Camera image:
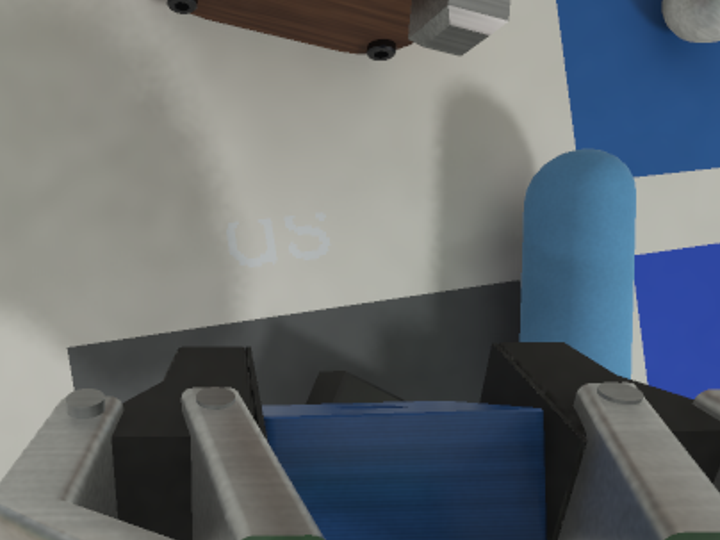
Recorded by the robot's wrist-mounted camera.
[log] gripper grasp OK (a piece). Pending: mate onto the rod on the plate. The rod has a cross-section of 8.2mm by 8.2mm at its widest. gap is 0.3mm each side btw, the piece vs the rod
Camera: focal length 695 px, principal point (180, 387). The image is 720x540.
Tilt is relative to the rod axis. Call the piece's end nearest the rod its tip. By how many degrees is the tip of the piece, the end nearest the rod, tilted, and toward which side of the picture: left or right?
6° to the left

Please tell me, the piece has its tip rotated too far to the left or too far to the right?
Too far to the left.

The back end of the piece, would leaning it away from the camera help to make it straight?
No

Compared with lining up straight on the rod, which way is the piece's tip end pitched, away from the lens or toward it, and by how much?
Toward the lens, 4°

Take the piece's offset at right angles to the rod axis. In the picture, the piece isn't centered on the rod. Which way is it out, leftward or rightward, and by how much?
Leftward, 6.6 mm

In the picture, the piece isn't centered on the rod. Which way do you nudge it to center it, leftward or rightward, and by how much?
Rightward, 6.6 mm

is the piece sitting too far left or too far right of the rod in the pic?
too far left

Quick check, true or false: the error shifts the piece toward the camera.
False
